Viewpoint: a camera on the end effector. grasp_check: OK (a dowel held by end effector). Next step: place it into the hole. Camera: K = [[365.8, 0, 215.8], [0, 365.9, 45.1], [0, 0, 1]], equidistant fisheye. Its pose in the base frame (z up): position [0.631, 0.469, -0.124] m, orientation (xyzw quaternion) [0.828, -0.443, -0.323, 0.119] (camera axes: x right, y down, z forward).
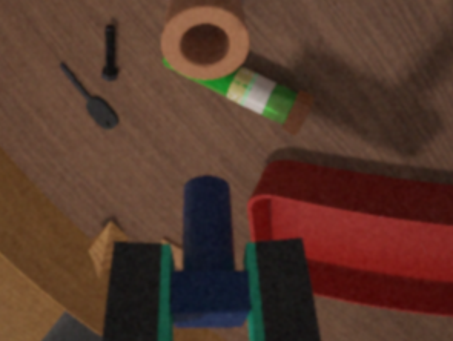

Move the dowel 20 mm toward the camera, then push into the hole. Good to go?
Yes. It's already straight, so go ahead.
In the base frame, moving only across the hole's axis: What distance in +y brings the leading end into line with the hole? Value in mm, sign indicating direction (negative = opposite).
8
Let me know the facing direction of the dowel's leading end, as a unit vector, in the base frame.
[-0.18, 0.42, -0.89]
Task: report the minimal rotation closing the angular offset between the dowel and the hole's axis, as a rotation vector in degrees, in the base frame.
[0, 0, 0]
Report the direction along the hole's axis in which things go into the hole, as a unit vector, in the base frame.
[-0.18, 0.42, -0.89]
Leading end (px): [206, 188]
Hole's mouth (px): [205, 45]
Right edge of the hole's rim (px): [230, 45]
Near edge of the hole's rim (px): [205, 24]
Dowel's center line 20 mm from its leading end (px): [208, 257]
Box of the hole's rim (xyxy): [180, 24, 230, 65]
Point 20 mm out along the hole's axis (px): [206, 89]
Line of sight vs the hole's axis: 34°
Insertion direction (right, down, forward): [-0.03, -0.56, 0.83]
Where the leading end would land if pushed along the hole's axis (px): [205, 96]
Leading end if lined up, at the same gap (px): [207, 138]
